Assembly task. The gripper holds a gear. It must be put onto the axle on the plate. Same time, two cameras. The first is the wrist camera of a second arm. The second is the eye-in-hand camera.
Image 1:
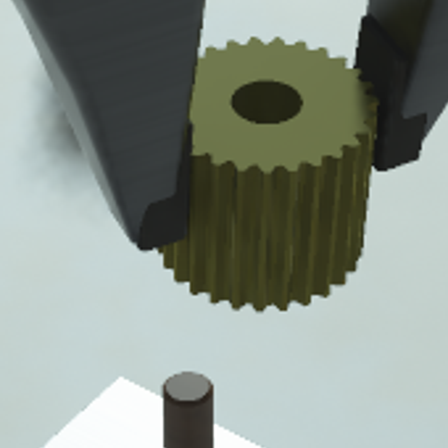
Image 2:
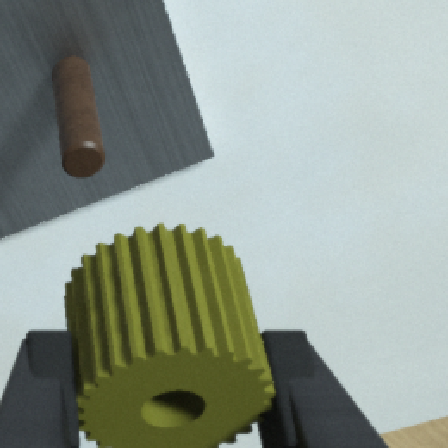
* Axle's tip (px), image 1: (187, 386)
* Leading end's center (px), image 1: (259, 241)
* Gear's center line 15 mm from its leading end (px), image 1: (263, 156)
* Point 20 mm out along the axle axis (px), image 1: (185, 283)
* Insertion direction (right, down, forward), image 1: [0.06, 0.71, 0.71]
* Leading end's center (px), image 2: (152, 289)
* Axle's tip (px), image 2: (83, 162)
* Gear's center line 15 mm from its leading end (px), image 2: (164, 361)
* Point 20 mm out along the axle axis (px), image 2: (94, 235)
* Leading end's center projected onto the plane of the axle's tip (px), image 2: (131, 185)
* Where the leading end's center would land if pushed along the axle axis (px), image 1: (257, 386)

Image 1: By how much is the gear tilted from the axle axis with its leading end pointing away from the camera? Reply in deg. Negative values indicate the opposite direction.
3

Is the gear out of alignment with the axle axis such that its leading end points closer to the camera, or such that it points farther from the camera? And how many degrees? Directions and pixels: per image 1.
3° farther

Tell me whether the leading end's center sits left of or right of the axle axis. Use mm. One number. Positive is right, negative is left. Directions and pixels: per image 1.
10.5

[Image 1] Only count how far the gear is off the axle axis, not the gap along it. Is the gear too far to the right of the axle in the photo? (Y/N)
Y

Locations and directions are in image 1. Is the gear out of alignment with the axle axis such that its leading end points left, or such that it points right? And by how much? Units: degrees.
2° left

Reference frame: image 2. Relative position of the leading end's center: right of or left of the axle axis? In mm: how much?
7.7 mm right
